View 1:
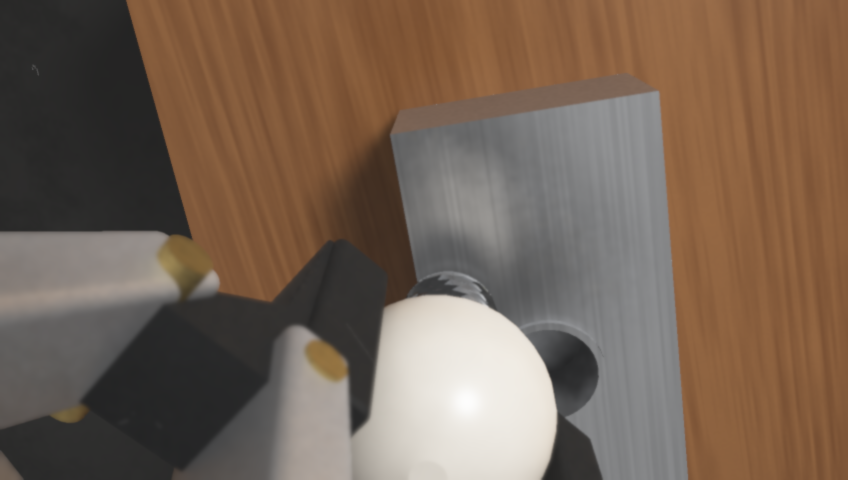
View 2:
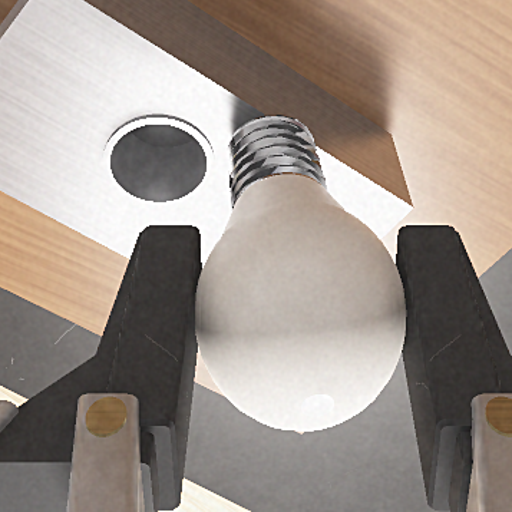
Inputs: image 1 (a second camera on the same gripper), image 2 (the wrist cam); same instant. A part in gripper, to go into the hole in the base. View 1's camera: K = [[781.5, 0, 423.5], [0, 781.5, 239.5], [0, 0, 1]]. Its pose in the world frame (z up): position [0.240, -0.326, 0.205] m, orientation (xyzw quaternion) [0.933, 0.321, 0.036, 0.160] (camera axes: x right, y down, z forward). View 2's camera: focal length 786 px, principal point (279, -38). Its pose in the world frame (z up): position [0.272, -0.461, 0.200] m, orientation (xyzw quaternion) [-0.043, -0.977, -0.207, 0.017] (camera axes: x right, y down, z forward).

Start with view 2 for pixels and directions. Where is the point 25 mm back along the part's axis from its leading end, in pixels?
(289, 251)
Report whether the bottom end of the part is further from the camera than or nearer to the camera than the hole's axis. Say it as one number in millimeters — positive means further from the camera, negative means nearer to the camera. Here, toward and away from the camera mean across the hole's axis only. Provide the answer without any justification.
-4
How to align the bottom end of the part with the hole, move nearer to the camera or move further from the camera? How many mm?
4 mm further
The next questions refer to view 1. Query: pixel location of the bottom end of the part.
(449, 315)
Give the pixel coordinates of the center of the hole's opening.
(547, 376)
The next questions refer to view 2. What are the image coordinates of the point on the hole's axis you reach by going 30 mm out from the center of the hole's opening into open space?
(141, 290)
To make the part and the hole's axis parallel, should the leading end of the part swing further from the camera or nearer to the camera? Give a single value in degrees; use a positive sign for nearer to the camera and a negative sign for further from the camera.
-1
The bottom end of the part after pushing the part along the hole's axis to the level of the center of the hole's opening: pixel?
(270, 147)
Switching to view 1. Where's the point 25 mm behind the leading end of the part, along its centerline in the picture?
(441, 377)
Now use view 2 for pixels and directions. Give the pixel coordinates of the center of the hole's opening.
(158, 164)
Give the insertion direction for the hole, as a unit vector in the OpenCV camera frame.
[-0.05, -0.40, 0.91]
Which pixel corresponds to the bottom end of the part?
(270, 149)
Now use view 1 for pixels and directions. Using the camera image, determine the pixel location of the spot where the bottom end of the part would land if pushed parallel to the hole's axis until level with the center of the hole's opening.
(449, 314)
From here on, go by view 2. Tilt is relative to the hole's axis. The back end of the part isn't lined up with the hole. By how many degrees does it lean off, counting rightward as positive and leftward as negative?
+4°
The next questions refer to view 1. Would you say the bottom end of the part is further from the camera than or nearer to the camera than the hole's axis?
nearer
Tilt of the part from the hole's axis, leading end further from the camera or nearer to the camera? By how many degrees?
4° further
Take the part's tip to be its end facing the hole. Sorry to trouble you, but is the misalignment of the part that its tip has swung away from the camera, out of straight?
Yes
